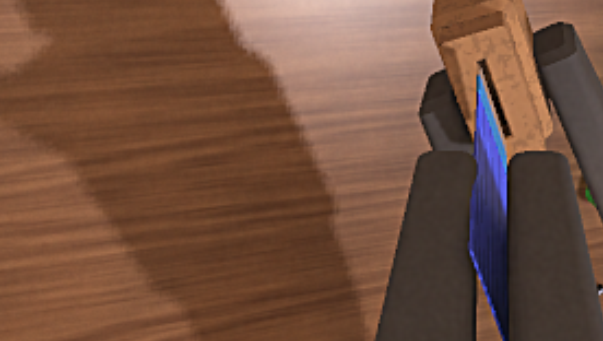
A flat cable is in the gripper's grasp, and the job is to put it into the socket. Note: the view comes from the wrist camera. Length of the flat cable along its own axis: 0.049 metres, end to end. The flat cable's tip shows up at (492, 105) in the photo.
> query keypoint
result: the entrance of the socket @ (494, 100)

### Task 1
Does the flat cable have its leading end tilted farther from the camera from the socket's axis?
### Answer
yes

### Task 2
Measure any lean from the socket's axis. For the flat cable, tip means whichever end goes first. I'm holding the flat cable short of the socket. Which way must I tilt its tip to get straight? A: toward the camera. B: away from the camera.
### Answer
A

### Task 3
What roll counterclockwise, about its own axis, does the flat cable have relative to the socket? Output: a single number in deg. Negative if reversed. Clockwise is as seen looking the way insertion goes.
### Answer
0

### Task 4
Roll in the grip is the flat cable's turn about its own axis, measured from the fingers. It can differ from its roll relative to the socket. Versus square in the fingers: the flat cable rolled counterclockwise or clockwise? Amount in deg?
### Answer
17° counterclockwise
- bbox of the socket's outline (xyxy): [476, 60, 511, 138]
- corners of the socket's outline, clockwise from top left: (476, 62), (484, 60), (511, 136), (503, 138)
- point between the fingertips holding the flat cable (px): (492, 201)
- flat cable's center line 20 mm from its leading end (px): (491, 168)
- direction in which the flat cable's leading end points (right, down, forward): [0.02, -0.47, 0.88]
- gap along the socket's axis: 0.44 cm
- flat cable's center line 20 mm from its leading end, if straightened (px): (493, 186)
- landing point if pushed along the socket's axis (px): (491, 90)
